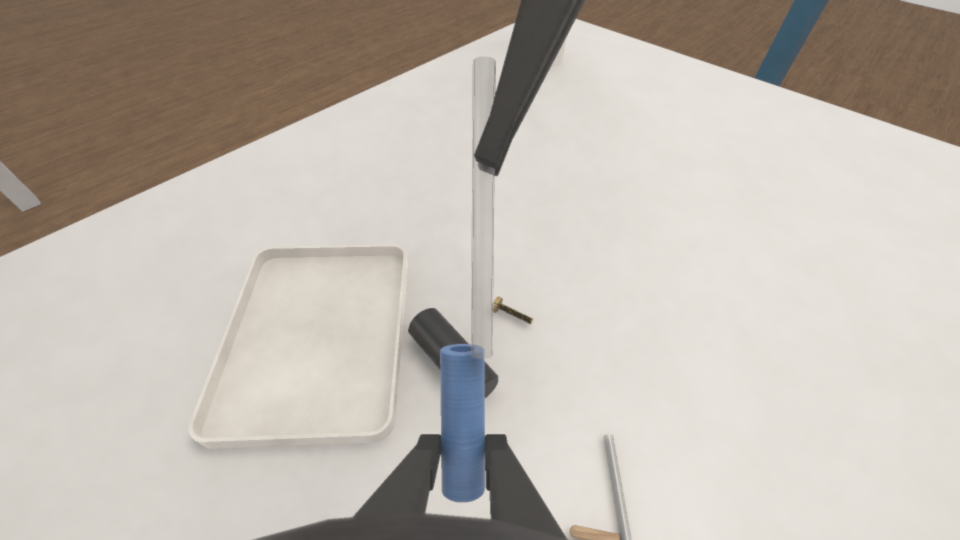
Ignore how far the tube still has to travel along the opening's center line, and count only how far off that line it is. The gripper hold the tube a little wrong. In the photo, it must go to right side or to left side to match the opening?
Left side
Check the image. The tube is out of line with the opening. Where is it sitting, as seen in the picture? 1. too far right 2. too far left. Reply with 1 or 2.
1
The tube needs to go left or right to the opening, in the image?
Left
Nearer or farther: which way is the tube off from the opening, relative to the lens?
Nearer
